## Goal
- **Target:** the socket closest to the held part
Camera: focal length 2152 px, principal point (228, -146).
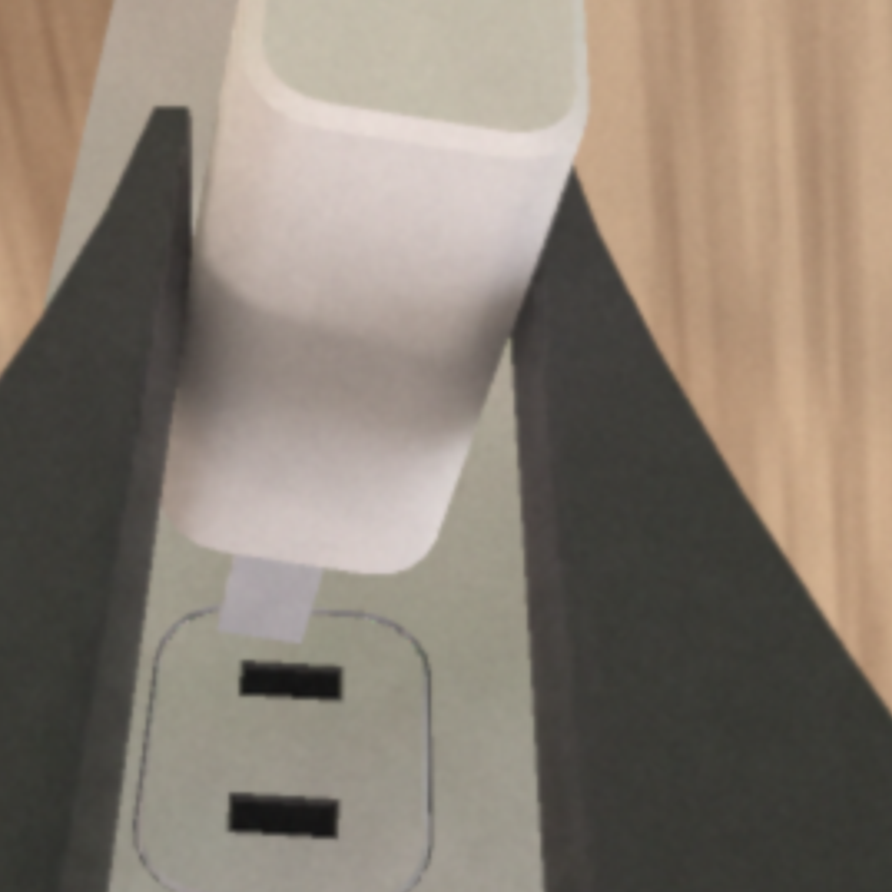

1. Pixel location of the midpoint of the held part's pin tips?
(265, 554)
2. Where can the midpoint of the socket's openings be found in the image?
(287, 745)
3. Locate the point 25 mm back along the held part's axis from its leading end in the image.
(317, 362)
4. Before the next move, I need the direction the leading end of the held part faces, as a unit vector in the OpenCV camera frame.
[-0.13, 0.75, 0.65]
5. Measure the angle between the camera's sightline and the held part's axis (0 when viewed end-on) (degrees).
32.0
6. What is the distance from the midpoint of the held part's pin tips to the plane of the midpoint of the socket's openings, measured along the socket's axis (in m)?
0.0150
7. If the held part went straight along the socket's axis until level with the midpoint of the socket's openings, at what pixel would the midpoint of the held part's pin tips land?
(263, 691)
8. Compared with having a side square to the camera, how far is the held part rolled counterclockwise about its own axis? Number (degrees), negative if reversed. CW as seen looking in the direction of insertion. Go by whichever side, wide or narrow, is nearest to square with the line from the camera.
9.1
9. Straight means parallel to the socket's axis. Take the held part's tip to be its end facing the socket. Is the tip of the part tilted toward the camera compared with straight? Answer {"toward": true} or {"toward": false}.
{"toward": false}
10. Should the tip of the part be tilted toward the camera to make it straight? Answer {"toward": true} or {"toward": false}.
{"toward": true}
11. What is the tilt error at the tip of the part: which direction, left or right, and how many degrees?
Left, 7.9°
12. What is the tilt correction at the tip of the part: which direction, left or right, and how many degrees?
Right, 7.9°
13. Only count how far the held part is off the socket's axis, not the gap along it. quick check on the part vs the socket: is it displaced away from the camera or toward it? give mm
away from the camera, 5.2 mm
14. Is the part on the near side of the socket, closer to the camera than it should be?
No
